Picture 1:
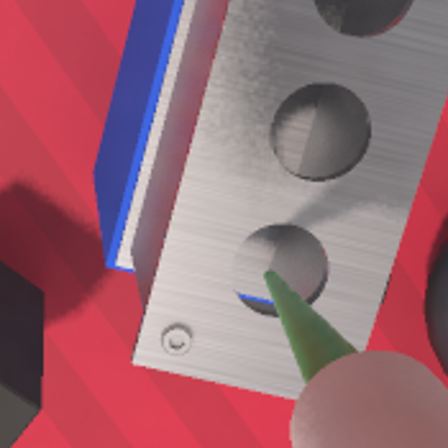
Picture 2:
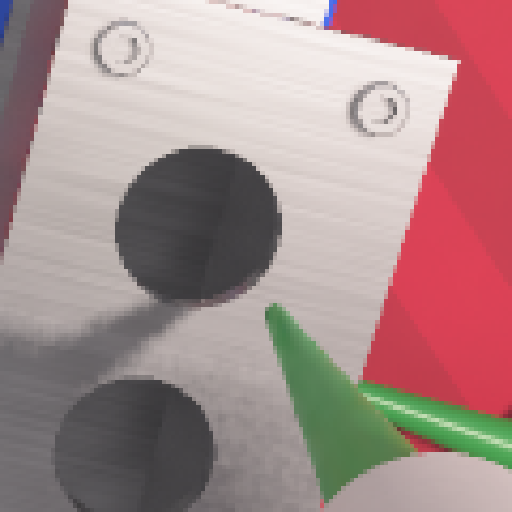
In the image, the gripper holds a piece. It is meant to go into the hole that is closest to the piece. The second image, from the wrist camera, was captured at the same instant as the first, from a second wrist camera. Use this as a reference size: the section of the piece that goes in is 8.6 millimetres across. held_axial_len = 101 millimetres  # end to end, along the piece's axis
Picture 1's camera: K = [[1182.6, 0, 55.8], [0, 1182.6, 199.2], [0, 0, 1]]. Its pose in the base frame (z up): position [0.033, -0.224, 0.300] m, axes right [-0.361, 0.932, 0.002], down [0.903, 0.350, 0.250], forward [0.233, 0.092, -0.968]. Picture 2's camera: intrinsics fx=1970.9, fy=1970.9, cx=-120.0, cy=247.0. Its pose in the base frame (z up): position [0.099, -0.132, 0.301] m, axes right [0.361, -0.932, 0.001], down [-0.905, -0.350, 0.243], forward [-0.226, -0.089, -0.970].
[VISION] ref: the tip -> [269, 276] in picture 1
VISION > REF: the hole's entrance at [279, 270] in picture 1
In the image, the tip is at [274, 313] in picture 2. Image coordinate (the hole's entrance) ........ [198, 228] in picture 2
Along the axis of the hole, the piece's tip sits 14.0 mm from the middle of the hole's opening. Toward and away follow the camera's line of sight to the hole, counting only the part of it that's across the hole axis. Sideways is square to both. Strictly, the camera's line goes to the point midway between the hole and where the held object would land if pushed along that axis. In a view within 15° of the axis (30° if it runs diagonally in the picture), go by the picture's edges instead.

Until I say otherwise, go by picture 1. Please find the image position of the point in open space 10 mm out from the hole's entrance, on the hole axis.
[292, 292]

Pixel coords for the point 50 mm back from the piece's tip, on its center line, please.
[370, 425]

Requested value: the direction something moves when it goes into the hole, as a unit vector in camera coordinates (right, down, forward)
[0.00, -0.25, 0.97]

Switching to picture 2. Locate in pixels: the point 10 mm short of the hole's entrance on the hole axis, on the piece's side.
[217, 256]

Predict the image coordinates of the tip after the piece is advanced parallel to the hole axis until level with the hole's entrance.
[243, 270]

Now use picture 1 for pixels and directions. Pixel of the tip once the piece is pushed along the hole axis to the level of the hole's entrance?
[253, 246]

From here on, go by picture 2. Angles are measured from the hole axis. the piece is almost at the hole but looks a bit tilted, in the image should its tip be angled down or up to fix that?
its tip should be angled down.

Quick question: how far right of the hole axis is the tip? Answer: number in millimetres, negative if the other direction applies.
4.1

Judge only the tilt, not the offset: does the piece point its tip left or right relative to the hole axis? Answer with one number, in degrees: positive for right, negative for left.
1

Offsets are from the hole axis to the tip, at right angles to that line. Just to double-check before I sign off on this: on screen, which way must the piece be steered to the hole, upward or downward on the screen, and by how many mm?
Upward, 3.8 mm

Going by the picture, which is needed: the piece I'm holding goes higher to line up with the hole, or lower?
higher
